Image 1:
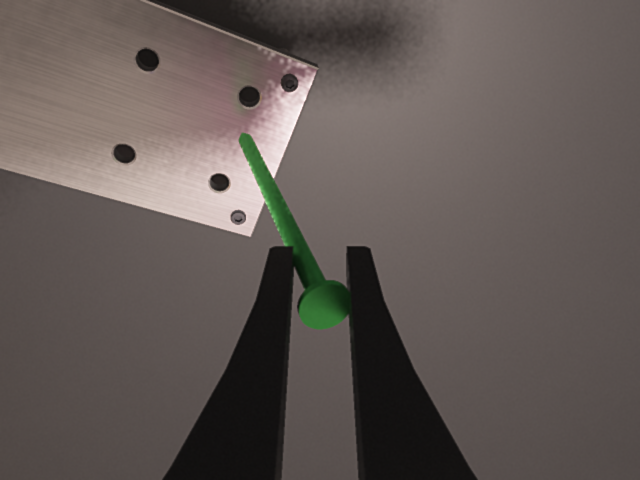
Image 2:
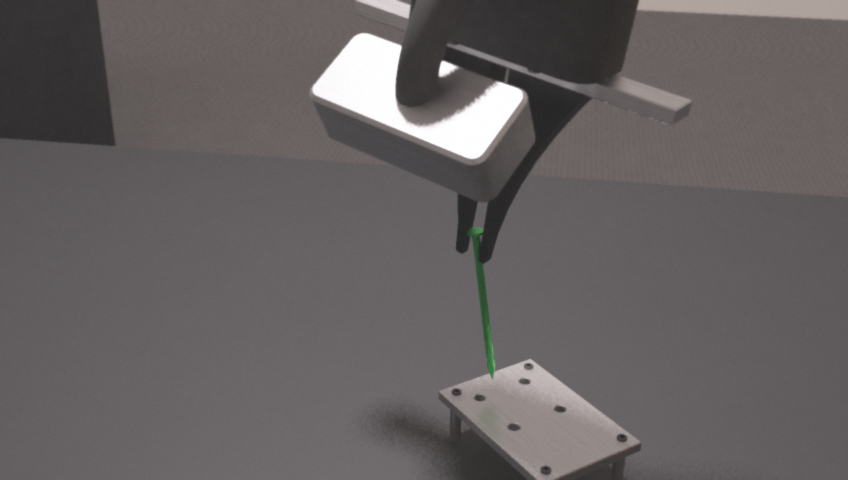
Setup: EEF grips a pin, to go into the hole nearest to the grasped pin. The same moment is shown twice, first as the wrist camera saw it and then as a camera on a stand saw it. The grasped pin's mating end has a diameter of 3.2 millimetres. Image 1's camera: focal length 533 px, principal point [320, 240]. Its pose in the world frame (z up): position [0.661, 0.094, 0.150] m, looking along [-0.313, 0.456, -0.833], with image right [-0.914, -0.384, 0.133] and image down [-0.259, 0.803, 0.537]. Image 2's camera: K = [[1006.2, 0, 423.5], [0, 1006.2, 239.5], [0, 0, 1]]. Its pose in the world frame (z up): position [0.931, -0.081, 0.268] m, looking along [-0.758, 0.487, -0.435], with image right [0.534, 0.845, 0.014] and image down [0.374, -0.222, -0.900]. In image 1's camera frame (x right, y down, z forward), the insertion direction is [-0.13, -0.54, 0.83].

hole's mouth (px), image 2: [479, 397]

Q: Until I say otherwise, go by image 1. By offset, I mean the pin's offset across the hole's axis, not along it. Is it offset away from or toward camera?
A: Away

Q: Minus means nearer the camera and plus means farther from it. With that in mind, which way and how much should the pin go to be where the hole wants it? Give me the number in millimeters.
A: -6.3 mm
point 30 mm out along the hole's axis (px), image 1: [252, 146]
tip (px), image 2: [492, 378]
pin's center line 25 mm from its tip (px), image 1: [262, 175]

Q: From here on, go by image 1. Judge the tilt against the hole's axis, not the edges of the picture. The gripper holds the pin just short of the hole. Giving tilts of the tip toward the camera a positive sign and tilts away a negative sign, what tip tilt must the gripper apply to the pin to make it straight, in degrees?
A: +2.2°

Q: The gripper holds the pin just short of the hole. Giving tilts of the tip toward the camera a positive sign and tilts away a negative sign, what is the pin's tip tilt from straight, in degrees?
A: -2.2°
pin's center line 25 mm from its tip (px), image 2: [486, 326]
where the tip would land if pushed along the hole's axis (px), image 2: [491, 392]
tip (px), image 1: [242, 133]
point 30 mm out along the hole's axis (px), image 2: [482, 336]
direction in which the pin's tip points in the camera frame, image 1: [-0.28, -0.49, 0.83]
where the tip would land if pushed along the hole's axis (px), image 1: [242, 122]

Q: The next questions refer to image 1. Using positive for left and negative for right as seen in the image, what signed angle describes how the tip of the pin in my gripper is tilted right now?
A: 8.4°

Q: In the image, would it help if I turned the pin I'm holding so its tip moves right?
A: Yes
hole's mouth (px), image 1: [249, 97]

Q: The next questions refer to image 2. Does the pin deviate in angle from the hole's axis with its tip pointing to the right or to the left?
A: right

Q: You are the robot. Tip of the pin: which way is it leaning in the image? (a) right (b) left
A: a
